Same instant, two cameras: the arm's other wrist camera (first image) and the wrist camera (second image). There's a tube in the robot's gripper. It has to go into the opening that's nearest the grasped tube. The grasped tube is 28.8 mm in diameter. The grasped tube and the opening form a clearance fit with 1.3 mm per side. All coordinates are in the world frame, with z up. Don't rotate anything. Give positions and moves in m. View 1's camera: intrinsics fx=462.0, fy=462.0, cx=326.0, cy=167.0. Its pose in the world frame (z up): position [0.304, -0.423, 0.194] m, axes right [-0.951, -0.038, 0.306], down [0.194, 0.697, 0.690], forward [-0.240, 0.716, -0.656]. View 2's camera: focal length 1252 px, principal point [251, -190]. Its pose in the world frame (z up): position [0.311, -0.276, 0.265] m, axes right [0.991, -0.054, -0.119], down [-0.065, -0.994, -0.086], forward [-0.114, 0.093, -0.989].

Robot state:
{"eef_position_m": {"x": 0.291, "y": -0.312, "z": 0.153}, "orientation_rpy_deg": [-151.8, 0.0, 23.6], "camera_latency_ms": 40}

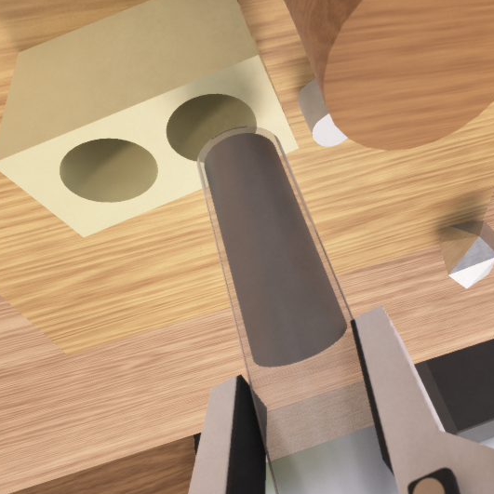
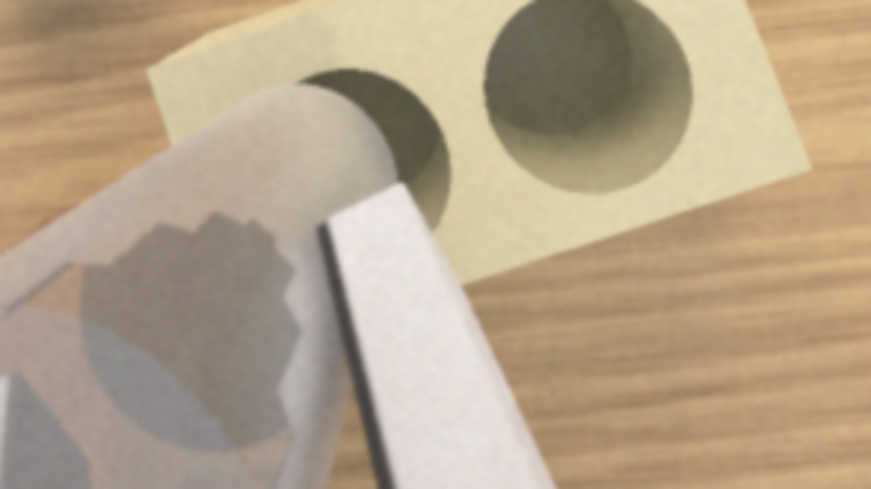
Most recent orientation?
[-151.8, 0.0, 23.6]
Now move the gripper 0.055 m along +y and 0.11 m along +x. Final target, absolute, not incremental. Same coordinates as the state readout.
{"x": 0.401, "y": -0.257, "z": 0.153}
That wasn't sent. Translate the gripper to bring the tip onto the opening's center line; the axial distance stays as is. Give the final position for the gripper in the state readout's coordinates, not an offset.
{"x": 0.298, "y": -0.313, "z": 0.153}
